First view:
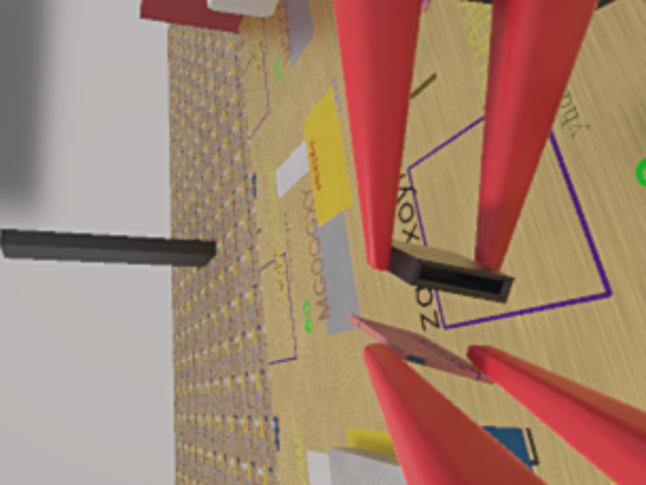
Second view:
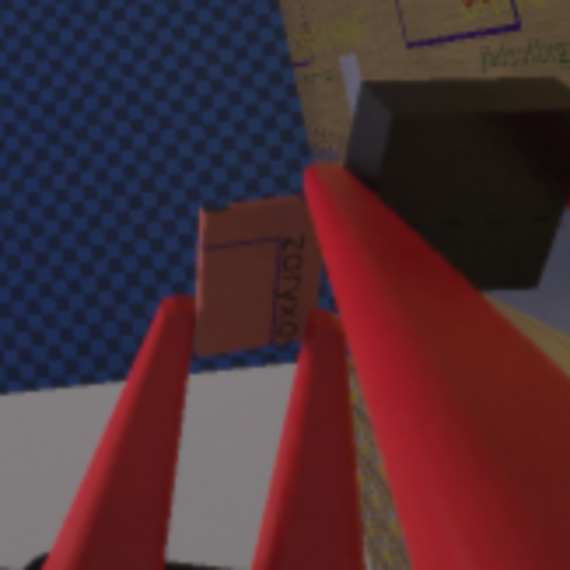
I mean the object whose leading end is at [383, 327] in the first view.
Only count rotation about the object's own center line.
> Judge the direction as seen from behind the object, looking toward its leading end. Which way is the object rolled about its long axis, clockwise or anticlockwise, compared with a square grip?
Clockwise
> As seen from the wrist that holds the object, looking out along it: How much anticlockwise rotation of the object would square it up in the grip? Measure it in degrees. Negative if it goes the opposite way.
16
